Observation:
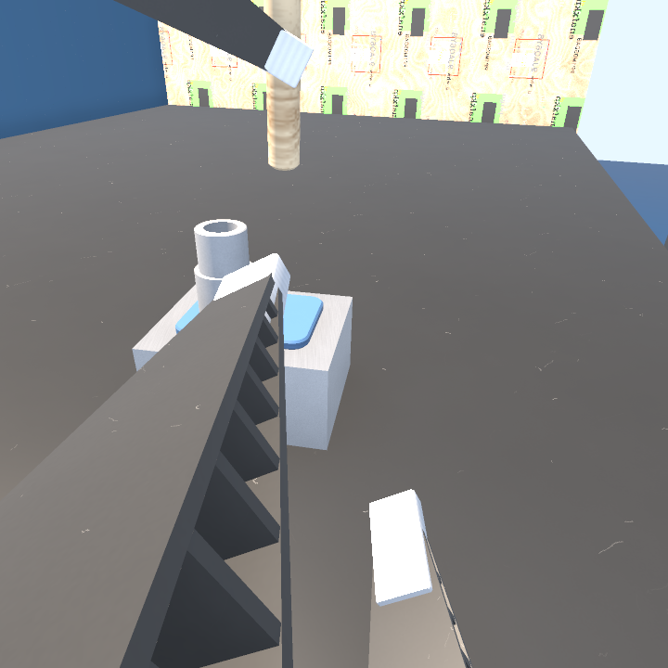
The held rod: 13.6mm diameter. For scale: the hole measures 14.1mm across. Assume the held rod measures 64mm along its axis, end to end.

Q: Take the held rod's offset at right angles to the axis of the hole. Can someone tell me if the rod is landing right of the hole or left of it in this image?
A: It's landing right of it.
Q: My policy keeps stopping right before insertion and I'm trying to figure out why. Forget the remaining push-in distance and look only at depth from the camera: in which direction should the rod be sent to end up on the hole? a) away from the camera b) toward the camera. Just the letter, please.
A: b
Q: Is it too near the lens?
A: No
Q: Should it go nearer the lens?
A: Yes
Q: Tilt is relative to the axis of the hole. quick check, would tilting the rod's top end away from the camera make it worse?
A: no
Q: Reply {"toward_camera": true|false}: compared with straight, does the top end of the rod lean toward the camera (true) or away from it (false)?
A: {"toward_camera": true}
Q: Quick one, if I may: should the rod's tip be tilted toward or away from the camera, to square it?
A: Toward
